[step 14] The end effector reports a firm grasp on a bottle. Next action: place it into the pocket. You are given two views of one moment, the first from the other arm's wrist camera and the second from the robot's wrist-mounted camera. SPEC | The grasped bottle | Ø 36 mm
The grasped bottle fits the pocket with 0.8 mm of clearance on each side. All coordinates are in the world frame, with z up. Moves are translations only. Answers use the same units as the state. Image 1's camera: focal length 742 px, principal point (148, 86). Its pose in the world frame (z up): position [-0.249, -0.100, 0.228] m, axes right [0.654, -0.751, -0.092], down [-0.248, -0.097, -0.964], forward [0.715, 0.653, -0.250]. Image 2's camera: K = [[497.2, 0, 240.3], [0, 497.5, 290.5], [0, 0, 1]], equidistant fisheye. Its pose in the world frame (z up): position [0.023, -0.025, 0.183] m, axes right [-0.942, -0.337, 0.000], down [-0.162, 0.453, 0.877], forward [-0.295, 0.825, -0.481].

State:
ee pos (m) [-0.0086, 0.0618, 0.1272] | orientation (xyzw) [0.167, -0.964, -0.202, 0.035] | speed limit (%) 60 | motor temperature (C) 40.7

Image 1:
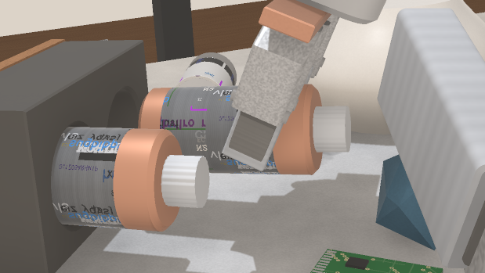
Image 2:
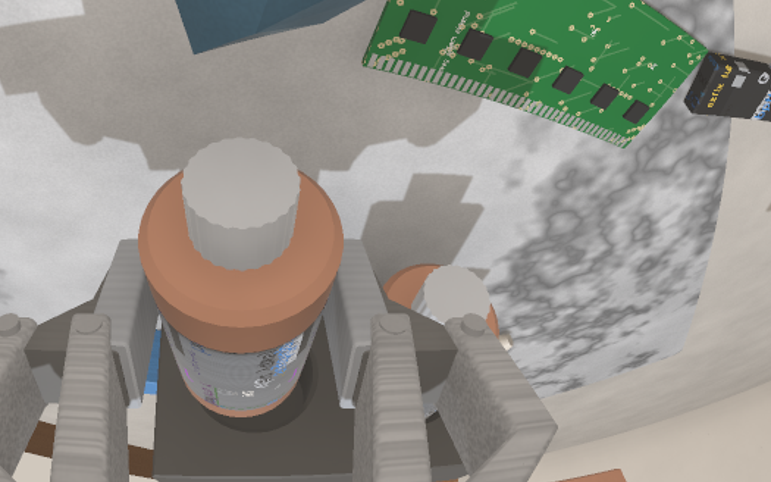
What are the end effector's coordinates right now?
[-0.0086, 0.0618, 0.1272]
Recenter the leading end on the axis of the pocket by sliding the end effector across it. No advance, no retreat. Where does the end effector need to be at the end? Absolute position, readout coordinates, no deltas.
[-0.0124, 0.0603, 0.1268]
